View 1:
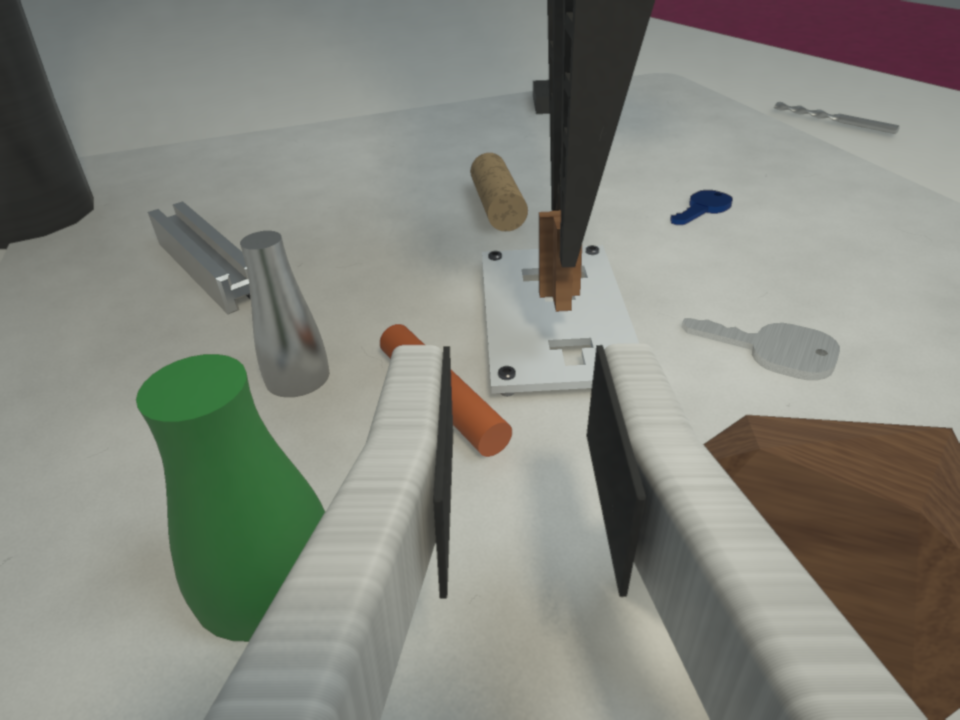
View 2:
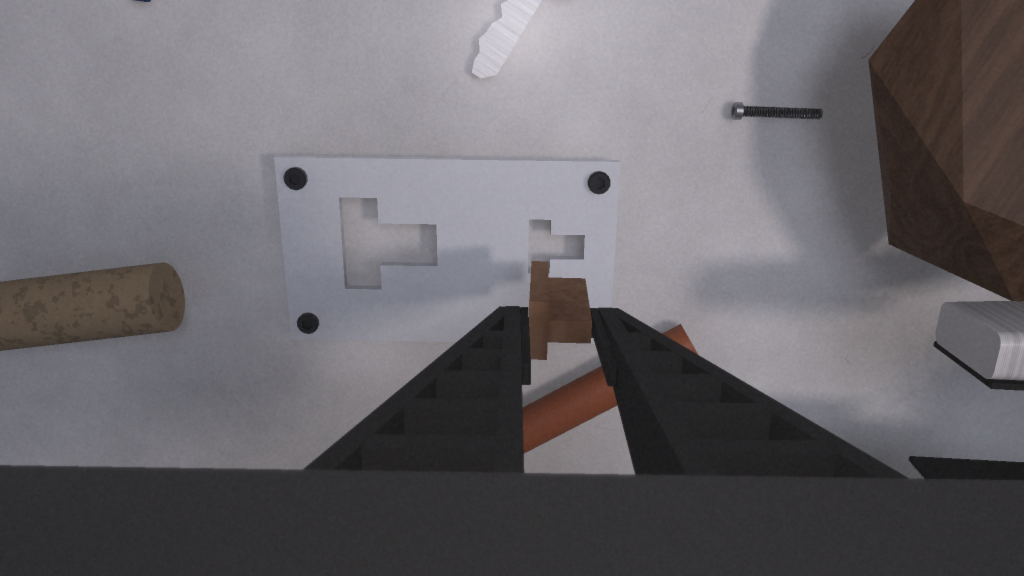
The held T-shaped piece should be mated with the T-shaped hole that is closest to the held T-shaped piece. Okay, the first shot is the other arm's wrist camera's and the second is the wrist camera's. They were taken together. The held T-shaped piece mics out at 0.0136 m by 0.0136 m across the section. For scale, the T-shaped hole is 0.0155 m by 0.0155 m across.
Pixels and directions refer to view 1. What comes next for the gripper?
Tilt the held T-shaped piece's back end 2.0° toward the viewer, pivoting on its tip. Shift the held T-shaped piece 4 mm to the right. Then push it straight in.
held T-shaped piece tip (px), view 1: (561, 300)
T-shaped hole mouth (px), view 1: (572, 351)
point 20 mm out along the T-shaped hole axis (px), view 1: (574, 303)
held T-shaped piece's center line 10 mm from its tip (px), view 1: (561, 273)
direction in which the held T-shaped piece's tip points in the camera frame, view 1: [0.05, 0.82, 0.58]
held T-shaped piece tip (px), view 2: (557, 287)
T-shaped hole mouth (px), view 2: (556, 247)
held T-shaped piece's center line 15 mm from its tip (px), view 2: (558, 308)
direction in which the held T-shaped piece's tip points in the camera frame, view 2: [0.04, -0.33, 0.94]
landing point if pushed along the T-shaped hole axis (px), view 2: (554, 262)
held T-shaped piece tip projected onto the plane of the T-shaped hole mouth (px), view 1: (559, 351)
